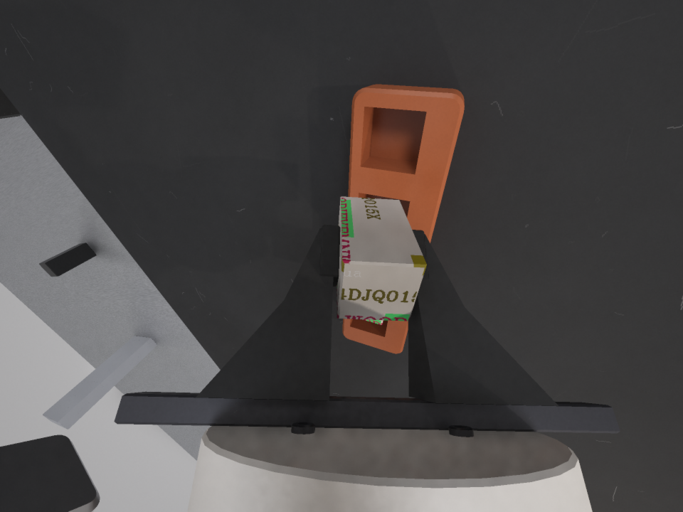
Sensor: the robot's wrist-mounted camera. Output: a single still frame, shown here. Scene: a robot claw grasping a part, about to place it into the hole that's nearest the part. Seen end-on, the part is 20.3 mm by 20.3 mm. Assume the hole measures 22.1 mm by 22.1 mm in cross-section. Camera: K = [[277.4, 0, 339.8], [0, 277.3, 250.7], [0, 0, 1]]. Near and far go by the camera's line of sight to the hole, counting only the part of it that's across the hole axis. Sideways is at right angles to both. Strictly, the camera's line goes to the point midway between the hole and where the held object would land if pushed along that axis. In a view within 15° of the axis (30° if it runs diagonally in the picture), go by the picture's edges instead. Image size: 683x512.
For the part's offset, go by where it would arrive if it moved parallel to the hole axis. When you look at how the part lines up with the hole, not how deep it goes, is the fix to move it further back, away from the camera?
Yes
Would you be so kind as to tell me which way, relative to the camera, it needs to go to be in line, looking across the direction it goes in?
Away from the camera
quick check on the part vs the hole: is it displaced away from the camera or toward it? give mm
toward the camera, 8.7 mm
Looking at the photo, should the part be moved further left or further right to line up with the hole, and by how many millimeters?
Further right, 4.5 mm
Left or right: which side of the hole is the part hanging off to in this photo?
left
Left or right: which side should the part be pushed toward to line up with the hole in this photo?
right
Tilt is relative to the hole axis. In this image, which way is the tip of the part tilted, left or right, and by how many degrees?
Left, 19 degrees
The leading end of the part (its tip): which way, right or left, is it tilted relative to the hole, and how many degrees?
Left, 19°
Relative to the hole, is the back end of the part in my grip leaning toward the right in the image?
Yes
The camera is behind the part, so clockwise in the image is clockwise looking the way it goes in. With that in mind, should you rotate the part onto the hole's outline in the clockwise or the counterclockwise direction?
Rotate it in the counterclockwise direction.
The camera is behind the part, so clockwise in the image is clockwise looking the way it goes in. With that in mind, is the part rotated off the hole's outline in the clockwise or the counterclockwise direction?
It's rotated off in the clockwise direction.
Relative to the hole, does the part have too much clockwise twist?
Yes.
